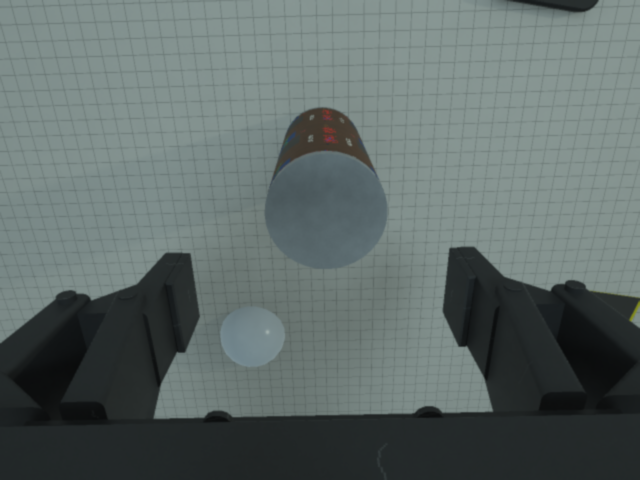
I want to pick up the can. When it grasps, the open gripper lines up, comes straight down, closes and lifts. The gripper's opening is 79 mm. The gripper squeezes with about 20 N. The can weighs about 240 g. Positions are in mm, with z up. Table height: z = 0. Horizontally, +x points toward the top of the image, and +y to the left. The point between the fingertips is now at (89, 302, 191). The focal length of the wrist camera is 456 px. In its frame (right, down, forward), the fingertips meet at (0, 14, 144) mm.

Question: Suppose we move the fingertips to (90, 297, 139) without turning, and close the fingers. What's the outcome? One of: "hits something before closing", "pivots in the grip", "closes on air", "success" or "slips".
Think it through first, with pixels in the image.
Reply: Open fingertips: (235, 221) and (423, 217)
Their height above the table: 139 mm
Way in: clear.
Between the pads: nothing. They close 5 mm short of it.
Answer: closes on air
